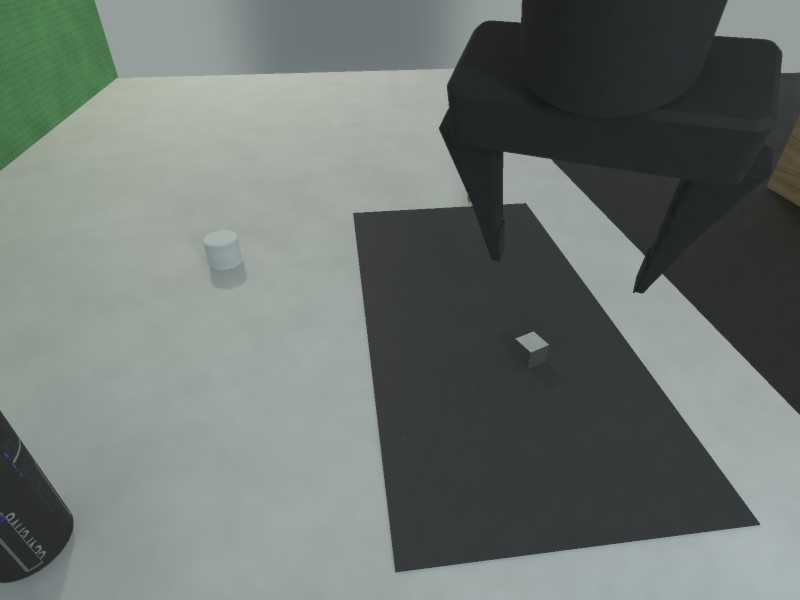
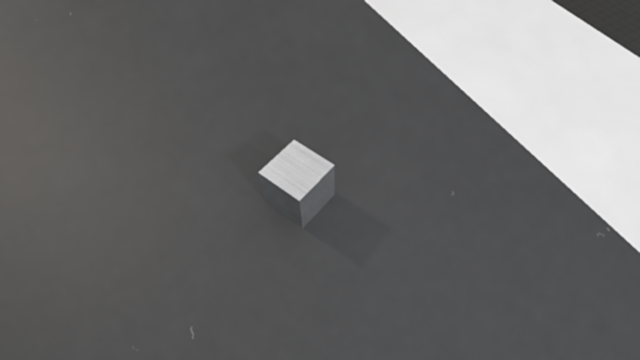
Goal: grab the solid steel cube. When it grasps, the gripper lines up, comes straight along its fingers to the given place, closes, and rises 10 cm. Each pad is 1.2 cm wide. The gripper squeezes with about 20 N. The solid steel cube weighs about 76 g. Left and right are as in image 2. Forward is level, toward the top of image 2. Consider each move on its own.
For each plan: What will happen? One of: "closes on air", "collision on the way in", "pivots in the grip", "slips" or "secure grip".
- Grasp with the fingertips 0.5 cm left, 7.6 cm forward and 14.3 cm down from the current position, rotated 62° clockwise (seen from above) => secure grip
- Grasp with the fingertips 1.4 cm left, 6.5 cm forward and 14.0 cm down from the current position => slips
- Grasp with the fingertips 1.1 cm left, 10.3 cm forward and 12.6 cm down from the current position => closes on air
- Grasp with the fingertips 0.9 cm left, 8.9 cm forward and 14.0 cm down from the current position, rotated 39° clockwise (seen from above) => secure grip
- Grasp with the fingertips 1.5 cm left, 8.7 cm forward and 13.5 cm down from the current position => secure grip
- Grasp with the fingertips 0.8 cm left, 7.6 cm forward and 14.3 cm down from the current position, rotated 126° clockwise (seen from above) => secure grip
